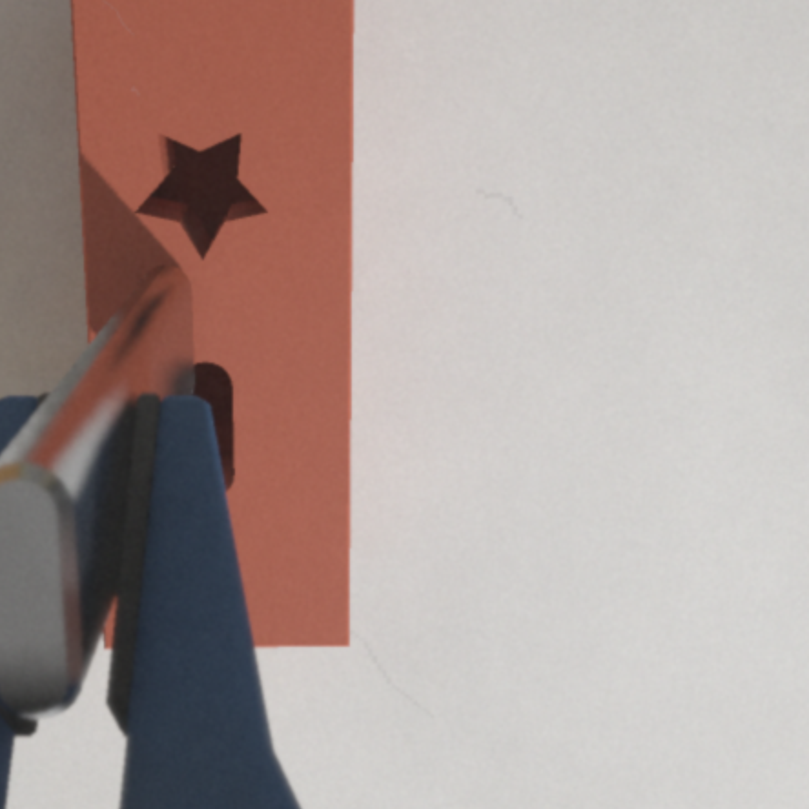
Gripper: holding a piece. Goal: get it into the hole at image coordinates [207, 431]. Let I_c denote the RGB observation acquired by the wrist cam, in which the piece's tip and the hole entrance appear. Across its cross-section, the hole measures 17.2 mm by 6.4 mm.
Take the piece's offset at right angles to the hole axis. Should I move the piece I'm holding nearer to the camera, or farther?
I should move it farther.
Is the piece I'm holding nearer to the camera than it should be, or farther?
It's nearer than it should be.
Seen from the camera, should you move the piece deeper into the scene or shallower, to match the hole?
Deeper
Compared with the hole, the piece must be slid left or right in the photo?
Right
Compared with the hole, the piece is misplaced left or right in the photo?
Left
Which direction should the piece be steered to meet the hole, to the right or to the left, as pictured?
It should be steered to the right.
